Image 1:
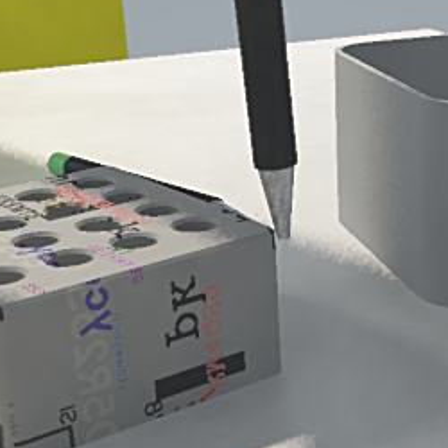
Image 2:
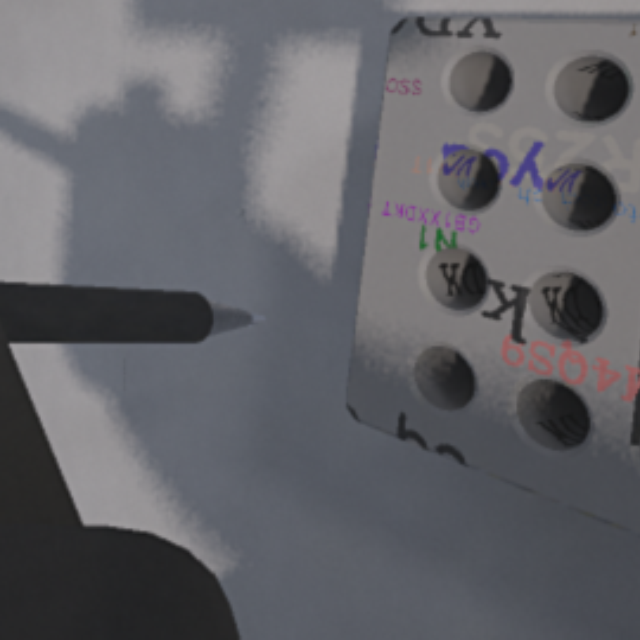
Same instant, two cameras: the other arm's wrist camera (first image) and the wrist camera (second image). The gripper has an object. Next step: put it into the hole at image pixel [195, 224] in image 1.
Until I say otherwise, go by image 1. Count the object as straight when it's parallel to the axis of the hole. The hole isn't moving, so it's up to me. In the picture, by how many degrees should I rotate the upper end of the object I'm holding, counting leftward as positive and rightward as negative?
-3°
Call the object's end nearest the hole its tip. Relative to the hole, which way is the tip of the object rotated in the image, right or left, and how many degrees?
Right, 3 degrees
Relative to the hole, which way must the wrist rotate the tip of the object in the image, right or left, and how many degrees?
Left, 3 degrees
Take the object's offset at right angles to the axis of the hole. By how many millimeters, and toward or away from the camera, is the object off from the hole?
35 mm toward the camera.
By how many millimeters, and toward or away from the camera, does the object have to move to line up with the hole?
35 mm away from the camera.
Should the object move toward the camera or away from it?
away
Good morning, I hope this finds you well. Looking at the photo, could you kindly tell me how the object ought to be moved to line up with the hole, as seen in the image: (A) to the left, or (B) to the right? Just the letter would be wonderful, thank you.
A
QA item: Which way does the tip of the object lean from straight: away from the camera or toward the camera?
The tip leans 2° away from the camera.
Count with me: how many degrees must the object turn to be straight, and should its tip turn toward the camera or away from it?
2 degrees, toward the camera.
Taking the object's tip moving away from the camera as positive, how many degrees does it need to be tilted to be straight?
-2°
